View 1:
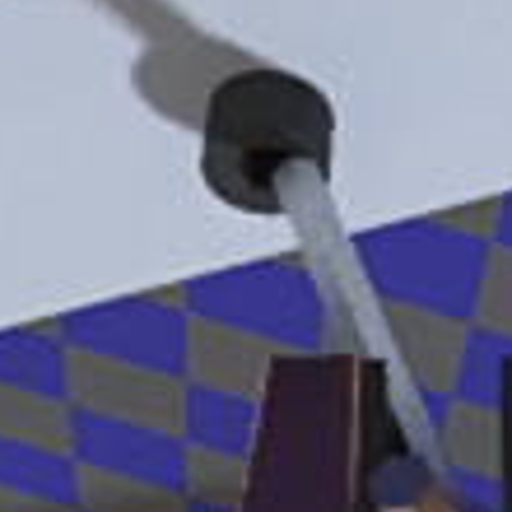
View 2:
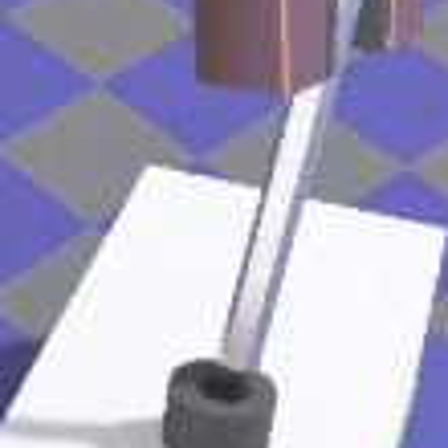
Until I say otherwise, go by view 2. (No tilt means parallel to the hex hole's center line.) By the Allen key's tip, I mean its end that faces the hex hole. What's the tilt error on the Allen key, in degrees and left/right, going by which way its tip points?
6° left
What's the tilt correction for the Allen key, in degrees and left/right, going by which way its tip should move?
6° right
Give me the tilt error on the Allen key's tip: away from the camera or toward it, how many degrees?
Toward the camera, 19°
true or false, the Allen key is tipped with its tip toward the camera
true
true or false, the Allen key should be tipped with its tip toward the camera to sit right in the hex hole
false
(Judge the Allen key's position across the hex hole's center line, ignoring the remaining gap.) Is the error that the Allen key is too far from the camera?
Yes
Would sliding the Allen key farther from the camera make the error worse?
Yes
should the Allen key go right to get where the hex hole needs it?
no
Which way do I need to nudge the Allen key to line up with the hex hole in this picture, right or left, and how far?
Left, 1 mm
